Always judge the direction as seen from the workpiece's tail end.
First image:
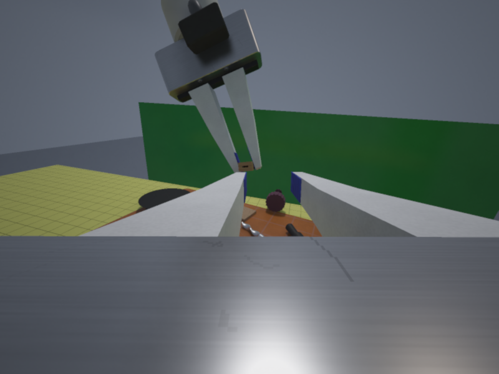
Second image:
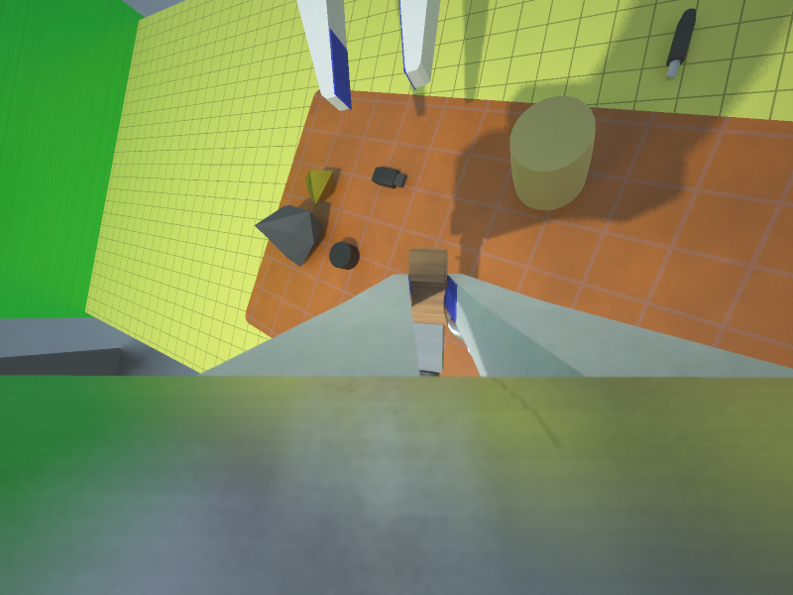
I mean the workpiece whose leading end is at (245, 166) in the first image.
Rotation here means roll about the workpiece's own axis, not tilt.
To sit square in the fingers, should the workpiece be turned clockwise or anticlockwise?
clockwise
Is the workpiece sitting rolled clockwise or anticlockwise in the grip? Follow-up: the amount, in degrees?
anticlockwise, 15 degrees
